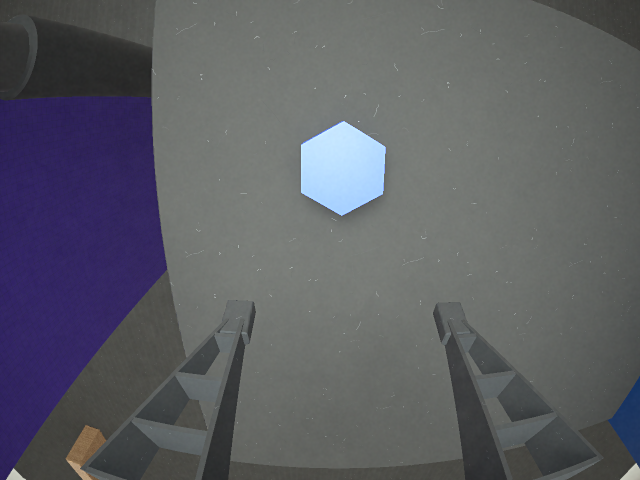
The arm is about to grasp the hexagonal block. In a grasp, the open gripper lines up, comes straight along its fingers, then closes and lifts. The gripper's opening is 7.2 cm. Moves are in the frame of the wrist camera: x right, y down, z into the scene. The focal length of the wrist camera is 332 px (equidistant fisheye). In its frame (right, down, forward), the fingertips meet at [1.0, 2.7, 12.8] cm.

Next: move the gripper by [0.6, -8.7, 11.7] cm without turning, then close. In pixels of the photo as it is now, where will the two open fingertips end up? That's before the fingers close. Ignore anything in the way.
[293, 160] and [388, 162]

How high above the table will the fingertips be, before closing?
0.6 cm

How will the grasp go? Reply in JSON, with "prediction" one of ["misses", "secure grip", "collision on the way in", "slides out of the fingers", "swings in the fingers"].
{"prediction": "secure grip"}

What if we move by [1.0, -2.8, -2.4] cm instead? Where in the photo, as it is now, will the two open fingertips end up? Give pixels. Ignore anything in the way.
[270, 234] and [485, 238]

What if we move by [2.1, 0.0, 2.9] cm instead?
[309, 295] and [453, 295]

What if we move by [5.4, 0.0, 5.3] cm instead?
[371, 287] and [487, 286]

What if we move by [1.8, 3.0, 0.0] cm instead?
[302, 377] and [467, 371]
